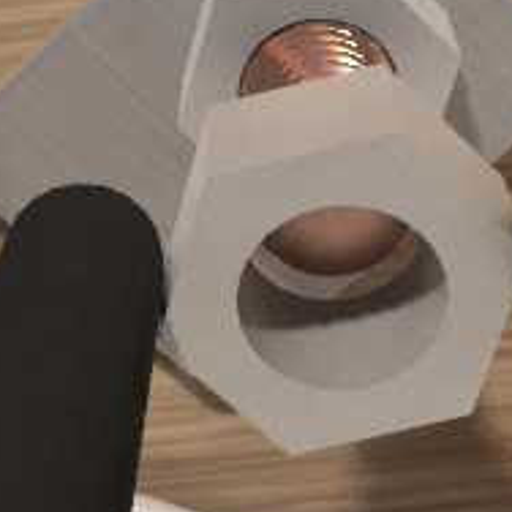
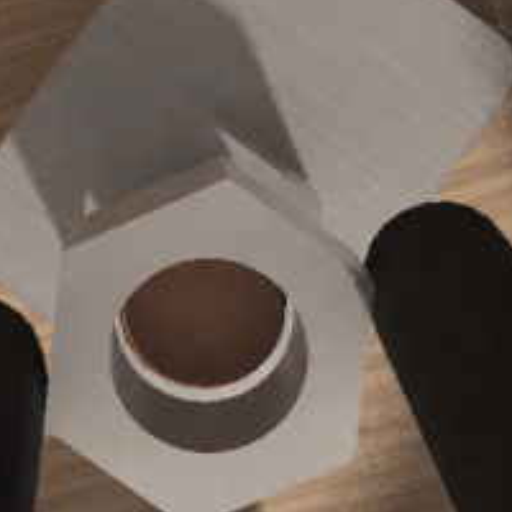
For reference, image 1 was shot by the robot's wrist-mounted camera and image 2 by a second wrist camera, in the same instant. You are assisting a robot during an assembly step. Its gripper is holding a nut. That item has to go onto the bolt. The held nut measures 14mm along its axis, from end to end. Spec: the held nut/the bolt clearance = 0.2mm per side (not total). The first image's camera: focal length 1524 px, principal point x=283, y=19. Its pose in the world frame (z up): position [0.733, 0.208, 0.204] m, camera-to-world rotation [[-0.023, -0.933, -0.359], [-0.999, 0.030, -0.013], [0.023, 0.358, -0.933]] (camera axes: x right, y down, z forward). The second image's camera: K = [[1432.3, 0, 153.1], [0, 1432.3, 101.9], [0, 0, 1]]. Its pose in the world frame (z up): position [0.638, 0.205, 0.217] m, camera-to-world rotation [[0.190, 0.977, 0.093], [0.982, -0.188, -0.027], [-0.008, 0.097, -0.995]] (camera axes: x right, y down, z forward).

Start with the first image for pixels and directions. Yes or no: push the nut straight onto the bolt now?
Yes. It's lined up and straight, so slide it straight on.
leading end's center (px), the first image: x=332, y=216
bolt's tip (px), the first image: x=331, y=202
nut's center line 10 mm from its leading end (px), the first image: x=339, y=276
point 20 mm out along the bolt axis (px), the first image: x=345, y=329
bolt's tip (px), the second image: x=203, y=309
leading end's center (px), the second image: x=204, y=314
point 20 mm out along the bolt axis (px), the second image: x=210, y=370
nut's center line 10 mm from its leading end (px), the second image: x=207, y=344
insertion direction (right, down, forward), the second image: [0.01, -0.10, 1.00]
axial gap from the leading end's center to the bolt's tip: 2 mm
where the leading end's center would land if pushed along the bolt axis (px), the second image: x=203, y=308
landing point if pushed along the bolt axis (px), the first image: x=331, y=203
